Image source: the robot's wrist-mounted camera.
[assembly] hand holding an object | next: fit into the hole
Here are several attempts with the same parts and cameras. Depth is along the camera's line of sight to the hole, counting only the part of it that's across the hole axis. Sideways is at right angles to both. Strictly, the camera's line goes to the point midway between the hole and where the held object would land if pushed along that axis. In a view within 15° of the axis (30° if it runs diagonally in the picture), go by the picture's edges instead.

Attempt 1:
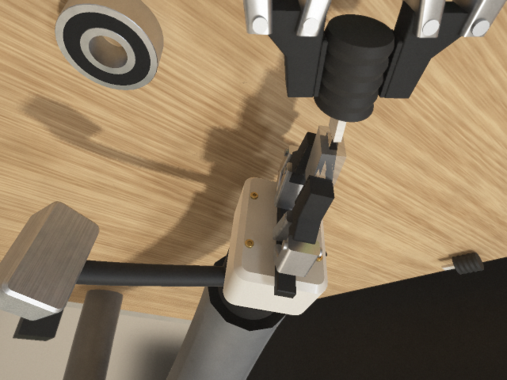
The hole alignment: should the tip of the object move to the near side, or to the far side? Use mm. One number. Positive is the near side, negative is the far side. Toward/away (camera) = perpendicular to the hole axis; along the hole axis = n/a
-0.1
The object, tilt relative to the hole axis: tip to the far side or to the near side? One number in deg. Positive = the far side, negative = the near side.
0
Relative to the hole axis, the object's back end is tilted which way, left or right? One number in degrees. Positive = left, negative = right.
5
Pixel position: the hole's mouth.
(332, 140)
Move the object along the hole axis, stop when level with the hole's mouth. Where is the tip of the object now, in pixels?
(332, 140)

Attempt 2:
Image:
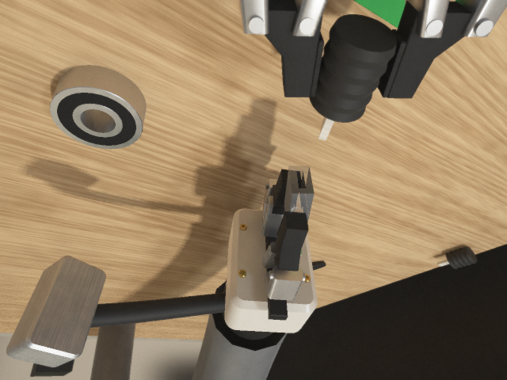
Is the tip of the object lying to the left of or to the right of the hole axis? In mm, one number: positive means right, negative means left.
5.9
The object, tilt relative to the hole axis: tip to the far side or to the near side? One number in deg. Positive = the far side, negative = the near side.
1
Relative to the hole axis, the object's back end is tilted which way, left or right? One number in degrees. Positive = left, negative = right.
-9
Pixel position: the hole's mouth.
(301, 179)
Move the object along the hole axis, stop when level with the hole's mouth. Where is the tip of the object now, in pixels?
(313, 180)

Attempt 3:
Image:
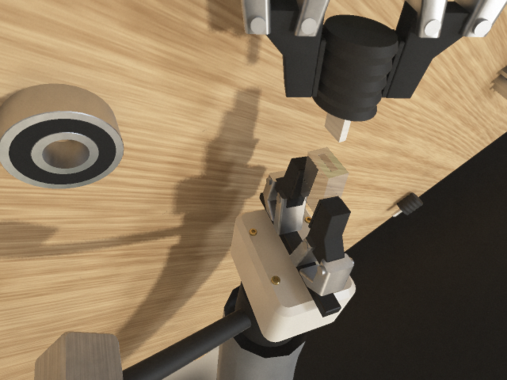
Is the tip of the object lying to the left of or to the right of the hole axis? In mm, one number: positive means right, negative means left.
-0.1
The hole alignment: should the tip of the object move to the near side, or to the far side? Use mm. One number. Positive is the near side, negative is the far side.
0.1
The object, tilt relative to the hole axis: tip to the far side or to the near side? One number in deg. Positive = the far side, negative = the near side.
0
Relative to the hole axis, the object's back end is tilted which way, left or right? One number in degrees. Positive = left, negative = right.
0
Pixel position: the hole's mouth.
(327, 161)
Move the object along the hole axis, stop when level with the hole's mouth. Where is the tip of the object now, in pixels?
(327, 161)

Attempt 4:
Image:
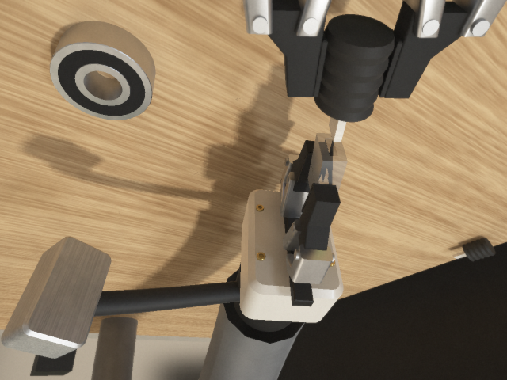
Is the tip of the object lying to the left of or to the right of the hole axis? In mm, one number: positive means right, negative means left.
0.0
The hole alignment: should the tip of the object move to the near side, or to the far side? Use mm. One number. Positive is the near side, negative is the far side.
0.0
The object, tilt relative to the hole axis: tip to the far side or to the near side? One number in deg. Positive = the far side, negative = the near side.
0
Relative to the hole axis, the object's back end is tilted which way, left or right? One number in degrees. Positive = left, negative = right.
0
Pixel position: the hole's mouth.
(331, 146)
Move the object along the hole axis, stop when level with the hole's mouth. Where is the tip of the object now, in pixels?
(331, 146)

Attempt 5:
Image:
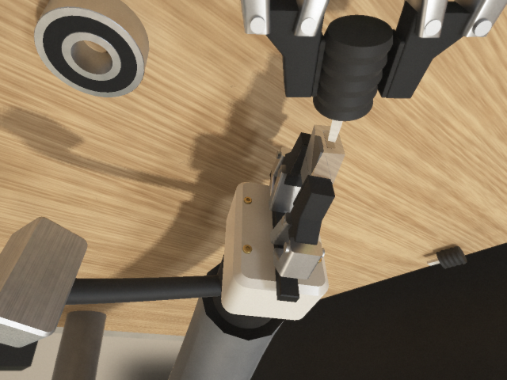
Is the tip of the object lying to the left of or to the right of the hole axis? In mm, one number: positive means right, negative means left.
1.5
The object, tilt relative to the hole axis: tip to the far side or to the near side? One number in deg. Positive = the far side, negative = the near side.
2
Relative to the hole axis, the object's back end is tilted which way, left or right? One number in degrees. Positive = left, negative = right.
5
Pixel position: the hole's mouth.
(329, 138)
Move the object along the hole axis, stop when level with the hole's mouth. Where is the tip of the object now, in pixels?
(332, 139)

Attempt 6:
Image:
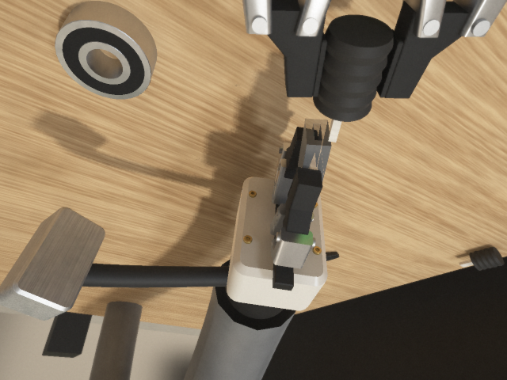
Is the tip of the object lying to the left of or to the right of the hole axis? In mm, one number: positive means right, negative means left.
6.5
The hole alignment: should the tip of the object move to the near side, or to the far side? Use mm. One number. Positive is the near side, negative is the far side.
-4.3
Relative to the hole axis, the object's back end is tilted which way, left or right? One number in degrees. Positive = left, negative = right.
-1
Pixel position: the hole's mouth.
(317, 131)
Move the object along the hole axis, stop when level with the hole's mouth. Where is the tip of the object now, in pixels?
(331, 140)

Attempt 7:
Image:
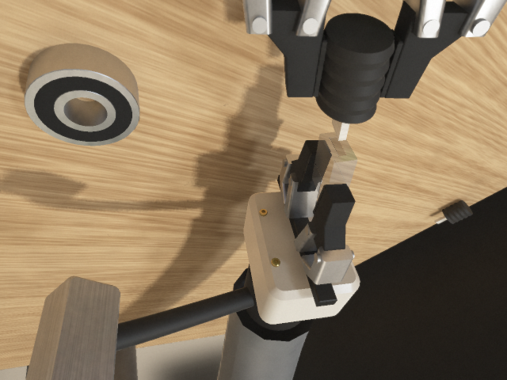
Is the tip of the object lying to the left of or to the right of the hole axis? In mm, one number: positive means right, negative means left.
-1.2
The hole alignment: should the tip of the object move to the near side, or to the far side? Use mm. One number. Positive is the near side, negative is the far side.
2.3
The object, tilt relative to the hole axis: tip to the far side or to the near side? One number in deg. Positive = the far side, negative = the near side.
3
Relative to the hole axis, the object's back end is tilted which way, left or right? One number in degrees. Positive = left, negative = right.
1
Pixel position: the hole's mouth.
(338, 146)
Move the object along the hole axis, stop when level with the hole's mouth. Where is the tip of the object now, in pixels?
(336, 142)

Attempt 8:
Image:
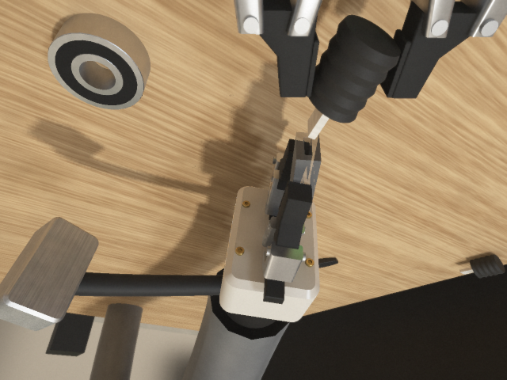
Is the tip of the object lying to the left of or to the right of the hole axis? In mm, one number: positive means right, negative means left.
0.0
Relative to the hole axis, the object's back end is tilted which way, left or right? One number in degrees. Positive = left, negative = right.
-20
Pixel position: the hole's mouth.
(308, 145)
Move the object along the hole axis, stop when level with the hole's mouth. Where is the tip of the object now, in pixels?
(308, 145)
